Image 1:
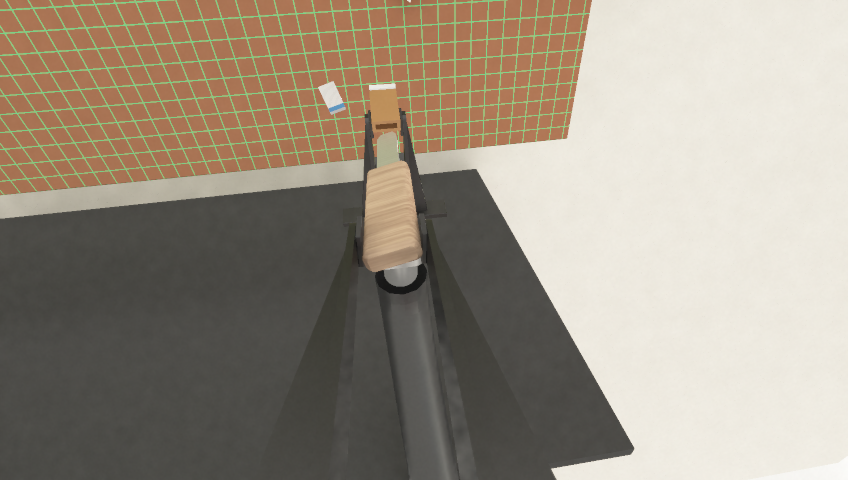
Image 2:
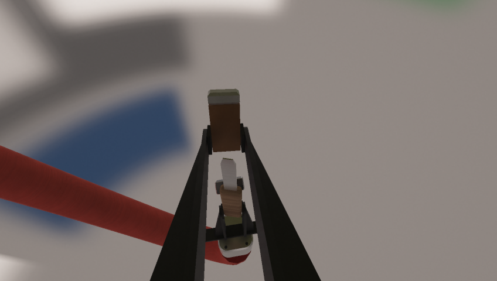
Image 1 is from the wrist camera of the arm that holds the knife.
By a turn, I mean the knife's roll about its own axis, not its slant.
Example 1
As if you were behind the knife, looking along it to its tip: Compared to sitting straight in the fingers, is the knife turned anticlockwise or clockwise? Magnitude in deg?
anticlockwise, 17°
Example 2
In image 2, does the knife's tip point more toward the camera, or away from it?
toward
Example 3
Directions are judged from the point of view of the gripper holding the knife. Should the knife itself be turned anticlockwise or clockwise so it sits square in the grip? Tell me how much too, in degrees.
clockwise, 17°
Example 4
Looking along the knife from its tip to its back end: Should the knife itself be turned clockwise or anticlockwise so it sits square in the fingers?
anticlockwise
